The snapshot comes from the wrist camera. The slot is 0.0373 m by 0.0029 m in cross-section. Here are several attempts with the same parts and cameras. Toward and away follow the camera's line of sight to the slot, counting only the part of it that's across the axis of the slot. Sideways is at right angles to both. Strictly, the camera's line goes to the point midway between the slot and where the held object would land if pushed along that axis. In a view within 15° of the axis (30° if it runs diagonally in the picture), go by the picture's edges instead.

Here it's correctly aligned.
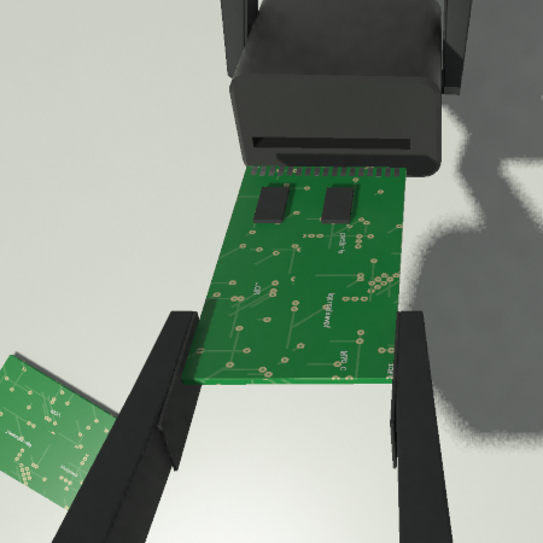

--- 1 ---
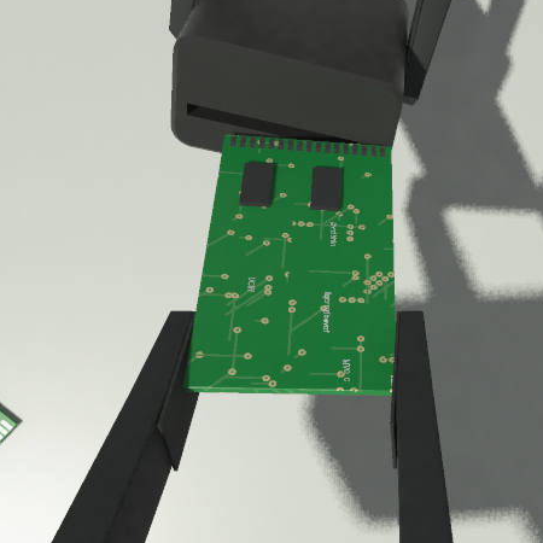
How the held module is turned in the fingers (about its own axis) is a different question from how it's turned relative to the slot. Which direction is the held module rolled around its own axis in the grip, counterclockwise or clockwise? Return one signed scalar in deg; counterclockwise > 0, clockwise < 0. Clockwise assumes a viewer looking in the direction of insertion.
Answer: -7
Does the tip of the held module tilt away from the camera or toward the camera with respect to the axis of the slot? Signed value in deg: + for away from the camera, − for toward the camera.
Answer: -7
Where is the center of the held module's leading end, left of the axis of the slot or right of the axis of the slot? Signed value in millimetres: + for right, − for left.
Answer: 7.9
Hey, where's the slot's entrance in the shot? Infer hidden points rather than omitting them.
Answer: [274, 128]

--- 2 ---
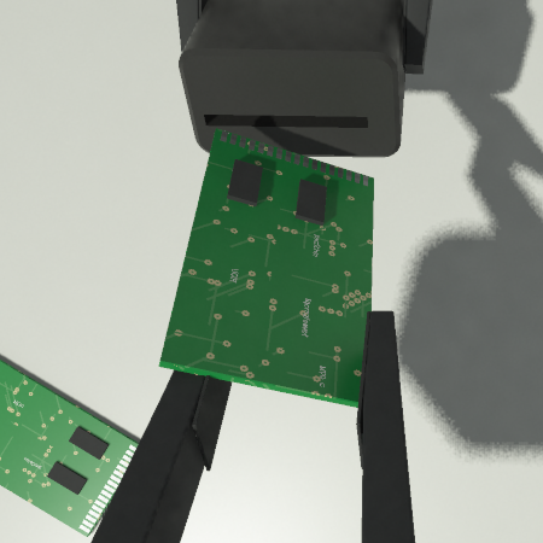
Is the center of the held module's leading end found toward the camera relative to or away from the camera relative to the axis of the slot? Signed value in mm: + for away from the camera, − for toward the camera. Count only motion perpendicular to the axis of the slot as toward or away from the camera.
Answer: 1.6
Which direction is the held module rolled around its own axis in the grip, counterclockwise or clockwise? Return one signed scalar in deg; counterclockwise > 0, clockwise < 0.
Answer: -23
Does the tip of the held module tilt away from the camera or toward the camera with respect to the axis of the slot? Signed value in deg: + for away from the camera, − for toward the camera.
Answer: -3
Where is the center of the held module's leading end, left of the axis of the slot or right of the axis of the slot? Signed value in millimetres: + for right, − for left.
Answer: 4.0
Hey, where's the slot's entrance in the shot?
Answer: [286, 121]

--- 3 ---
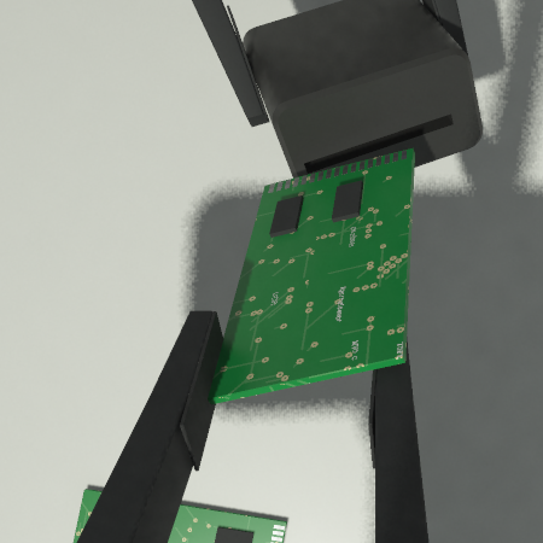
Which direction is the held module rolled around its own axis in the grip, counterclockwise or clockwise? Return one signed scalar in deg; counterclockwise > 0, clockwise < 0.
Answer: 17
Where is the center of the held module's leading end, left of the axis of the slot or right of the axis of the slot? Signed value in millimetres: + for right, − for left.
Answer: -11.3
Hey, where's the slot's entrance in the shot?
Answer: [380, 143]

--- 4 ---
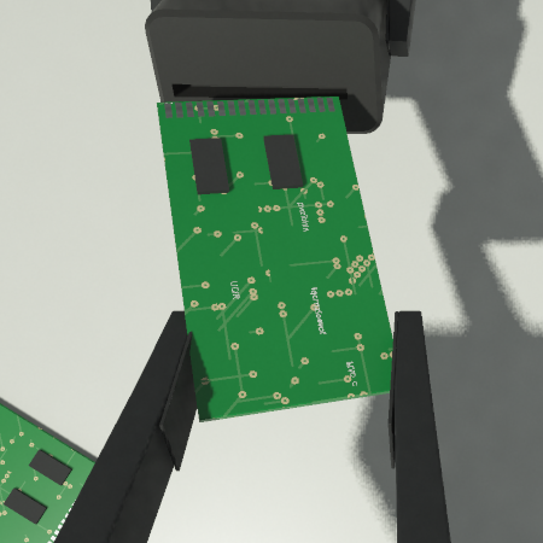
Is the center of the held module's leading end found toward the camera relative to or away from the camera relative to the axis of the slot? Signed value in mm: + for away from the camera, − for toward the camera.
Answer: -2.4
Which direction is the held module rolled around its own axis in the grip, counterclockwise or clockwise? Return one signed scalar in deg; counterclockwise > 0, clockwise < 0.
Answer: -12
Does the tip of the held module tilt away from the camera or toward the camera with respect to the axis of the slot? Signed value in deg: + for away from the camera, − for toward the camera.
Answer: -21
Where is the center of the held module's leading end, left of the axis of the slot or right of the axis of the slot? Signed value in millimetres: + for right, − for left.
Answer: -1.1
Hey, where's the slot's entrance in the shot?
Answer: [260, 91]

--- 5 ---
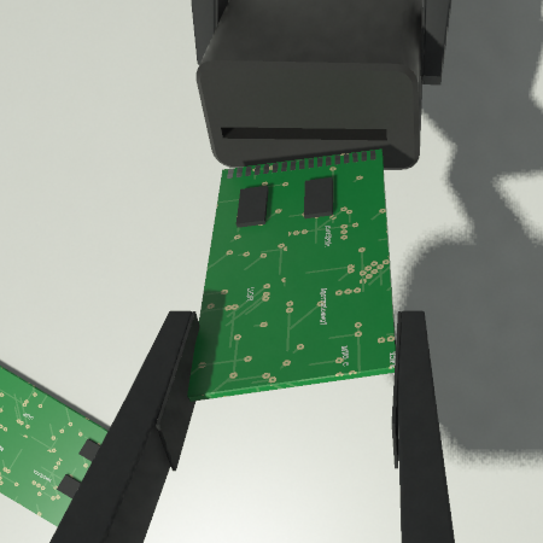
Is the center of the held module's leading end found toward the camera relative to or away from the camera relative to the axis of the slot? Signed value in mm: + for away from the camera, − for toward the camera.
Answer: 3.6
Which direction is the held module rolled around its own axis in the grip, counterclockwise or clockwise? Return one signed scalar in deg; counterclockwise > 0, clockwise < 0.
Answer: 6
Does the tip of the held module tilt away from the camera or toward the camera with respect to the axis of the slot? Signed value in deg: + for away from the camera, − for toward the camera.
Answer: -1
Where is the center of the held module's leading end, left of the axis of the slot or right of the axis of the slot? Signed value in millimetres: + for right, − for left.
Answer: 1.0
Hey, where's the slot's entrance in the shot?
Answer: [304, 133]

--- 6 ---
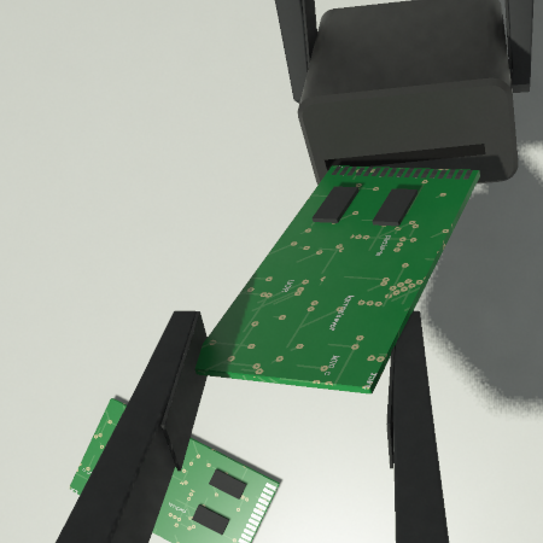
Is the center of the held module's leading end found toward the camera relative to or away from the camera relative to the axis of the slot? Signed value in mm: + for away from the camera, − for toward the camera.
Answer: 0.0
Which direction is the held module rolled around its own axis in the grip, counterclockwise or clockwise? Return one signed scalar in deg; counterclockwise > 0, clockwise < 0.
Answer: 11
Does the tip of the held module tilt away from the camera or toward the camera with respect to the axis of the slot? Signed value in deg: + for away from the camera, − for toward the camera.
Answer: -3
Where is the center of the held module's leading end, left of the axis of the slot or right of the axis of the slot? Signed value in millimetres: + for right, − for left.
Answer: 0.1
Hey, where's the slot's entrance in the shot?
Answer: [405, 157]

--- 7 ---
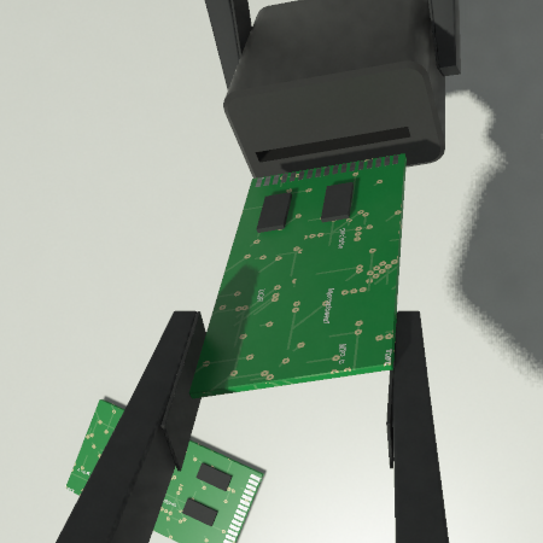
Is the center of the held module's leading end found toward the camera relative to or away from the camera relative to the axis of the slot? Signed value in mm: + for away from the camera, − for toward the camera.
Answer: 0.1
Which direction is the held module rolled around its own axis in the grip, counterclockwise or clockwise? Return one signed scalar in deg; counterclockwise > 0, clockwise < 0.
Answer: 12
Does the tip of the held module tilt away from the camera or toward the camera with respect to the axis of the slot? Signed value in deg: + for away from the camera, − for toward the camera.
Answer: 0
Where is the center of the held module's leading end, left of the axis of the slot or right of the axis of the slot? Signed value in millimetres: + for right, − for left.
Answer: 0.1
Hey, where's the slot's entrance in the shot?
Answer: [332, 144]
